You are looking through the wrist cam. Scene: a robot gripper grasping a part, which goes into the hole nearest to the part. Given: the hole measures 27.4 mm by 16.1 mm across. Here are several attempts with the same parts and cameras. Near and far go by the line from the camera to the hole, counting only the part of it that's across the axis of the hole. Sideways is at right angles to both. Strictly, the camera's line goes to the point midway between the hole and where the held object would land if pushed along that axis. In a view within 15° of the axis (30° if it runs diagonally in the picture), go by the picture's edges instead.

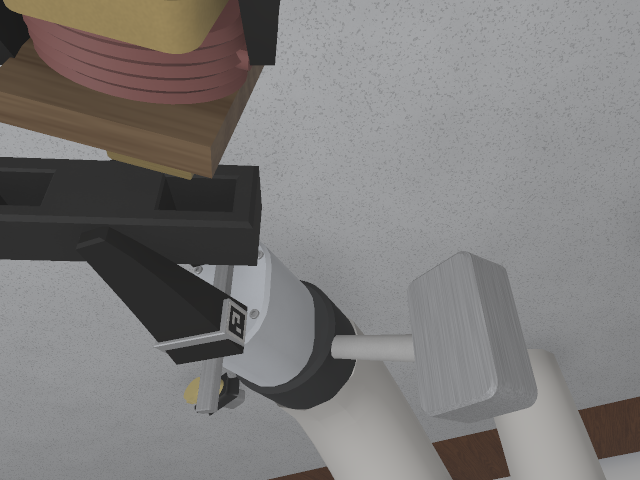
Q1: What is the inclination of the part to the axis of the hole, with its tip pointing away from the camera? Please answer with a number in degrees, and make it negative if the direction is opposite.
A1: 2

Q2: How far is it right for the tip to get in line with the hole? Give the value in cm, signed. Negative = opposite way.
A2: 0.87

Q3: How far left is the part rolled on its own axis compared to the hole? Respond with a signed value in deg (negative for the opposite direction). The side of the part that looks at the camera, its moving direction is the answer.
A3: 12

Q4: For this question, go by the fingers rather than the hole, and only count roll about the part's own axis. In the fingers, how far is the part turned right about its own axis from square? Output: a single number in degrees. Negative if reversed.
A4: -12

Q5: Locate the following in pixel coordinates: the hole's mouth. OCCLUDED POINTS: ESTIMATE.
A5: (198, 192)

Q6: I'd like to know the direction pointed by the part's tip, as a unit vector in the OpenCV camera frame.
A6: [-0.16, 0.55, 0.82]

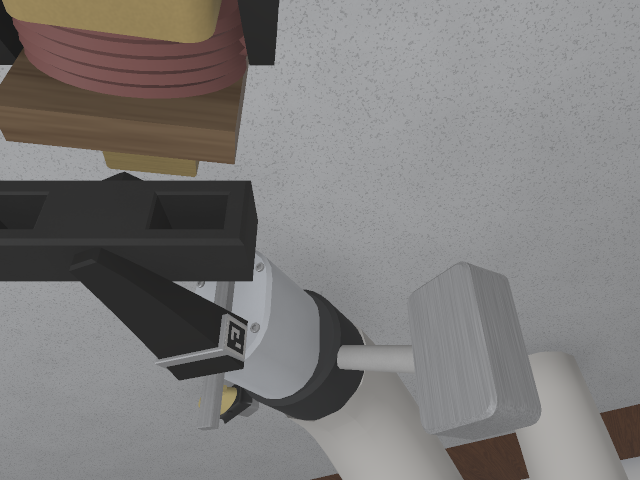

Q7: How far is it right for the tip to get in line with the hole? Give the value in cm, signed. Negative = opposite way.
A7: 0.34

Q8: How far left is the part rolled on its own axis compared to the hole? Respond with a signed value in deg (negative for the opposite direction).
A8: 0

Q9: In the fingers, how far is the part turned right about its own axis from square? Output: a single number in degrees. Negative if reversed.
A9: 0

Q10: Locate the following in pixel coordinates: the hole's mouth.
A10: (189, 209)

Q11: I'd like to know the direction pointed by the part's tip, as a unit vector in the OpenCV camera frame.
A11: [-0.15, 0.58, 0.80]

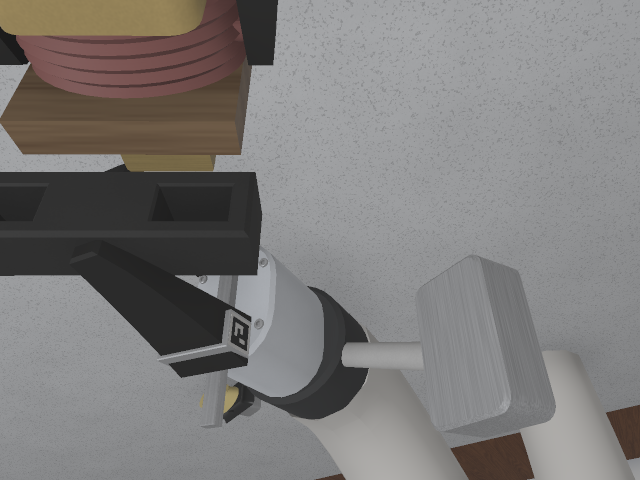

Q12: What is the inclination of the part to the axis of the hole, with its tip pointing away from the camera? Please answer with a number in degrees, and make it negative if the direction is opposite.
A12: 0

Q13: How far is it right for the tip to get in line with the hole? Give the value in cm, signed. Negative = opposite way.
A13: 0.00

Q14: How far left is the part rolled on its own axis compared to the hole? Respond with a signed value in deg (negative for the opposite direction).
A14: 0

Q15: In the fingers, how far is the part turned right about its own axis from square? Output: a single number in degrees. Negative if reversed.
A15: 0

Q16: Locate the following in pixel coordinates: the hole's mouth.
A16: (192, 201)

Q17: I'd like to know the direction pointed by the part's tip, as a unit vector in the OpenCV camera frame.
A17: [-0.01, 0.56, 0.83]

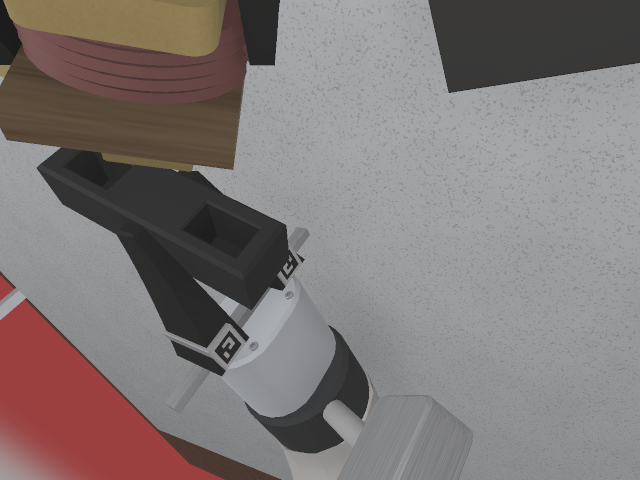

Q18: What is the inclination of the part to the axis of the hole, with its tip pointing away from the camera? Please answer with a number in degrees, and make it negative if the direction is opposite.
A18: 7

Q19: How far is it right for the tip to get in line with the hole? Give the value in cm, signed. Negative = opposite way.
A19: 1.34

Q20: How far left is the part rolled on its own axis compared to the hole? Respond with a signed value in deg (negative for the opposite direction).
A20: -30

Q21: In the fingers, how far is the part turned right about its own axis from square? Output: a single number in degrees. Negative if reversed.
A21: 0

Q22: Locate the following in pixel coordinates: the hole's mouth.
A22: (220, 228)

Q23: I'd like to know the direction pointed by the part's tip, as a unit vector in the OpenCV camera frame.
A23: [-0.20, 0.51, 0.84]

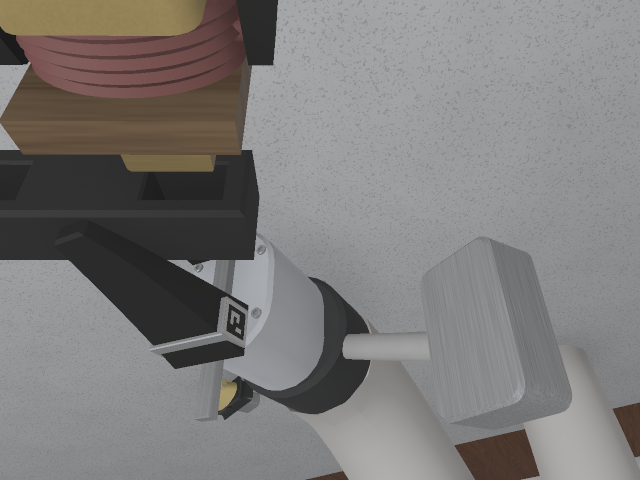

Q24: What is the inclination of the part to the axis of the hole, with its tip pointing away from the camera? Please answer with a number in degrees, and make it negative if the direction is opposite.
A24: 0

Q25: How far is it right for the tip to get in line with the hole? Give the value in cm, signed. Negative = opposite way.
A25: 0.00

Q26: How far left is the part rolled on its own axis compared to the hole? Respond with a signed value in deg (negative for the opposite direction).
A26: 0

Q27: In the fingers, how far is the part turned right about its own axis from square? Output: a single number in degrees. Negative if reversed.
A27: 0

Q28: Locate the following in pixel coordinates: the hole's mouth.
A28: (184, 180)

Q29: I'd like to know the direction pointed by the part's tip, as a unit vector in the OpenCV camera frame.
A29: [-0.01, 0.56, 0.83]

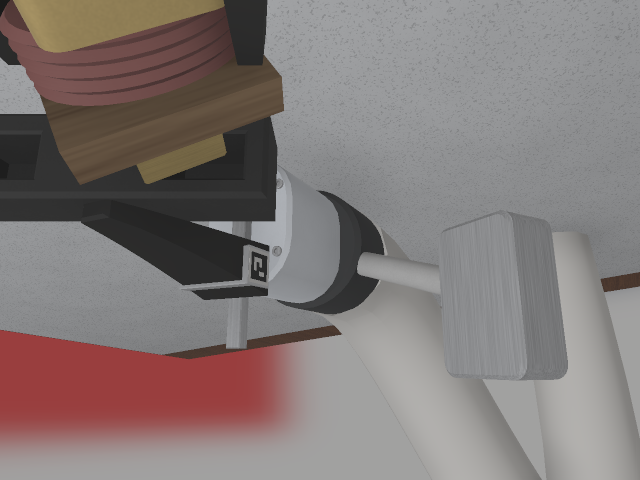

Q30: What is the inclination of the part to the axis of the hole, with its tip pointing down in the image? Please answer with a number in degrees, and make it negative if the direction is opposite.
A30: 20

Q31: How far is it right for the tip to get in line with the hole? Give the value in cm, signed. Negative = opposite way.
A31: 0.63

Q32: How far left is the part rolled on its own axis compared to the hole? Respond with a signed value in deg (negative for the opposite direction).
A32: -29

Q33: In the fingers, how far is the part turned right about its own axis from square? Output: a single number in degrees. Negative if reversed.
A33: 29

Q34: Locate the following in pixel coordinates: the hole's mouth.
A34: (202, 154)

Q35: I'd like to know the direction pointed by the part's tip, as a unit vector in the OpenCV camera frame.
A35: [-0.01, 0.56, 0.83]

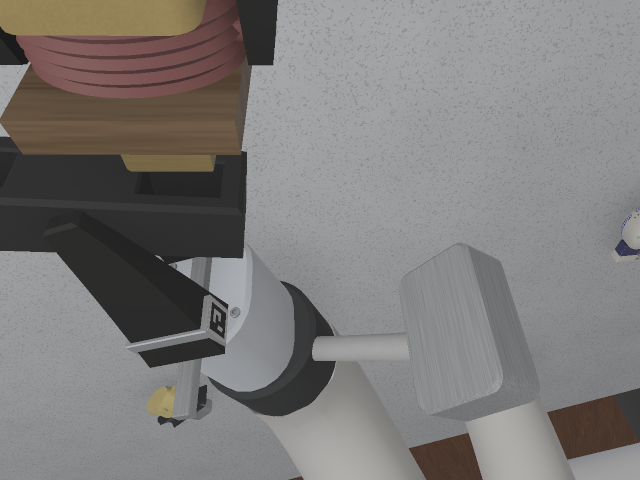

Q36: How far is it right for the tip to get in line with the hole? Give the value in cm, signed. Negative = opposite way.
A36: 0.08

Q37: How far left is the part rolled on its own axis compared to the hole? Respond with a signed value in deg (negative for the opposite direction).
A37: 2

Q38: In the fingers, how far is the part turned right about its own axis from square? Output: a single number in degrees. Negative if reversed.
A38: 0

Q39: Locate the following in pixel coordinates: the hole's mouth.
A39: (182, 176)

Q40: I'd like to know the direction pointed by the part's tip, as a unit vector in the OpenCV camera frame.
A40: [-0.01, 0.56, 0.83]

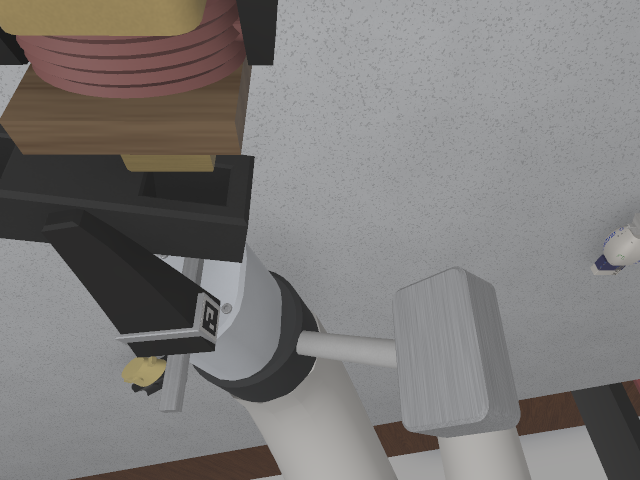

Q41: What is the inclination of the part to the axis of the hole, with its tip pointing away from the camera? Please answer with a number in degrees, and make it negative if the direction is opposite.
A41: -5

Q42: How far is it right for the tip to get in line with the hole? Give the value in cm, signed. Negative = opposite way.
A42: 0.35

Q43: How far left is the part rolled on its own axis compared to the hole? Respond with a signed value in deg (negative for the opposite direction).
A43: 0

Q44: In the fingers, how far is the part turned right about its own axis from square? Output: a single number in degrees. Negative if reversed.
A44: 0

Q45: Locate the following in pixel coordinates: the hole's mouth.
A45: (188, 179)

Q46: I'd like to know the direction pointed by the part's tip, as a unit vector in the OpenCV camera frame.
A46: [-0.01, 0.56, 0.83]
